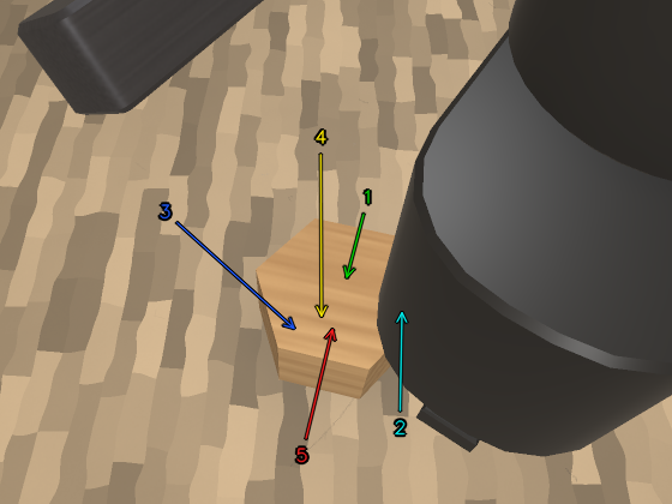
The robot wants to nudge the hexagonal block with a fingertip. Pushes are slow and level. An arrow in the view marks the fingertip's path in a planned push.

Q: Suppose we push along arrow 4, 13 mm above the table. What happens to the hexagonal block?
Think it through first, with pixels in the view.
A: The push goes from [320, 154] to [321, 315].
In the view, it goes mostly down.
The center of mass is at [337, 308].
The push's line passes left of the center of mass.
Pushing down, left of the center of mass, turns it counterclockwise.
Answer: It slides, and turns counterclockwise by about 25° (seen from above).
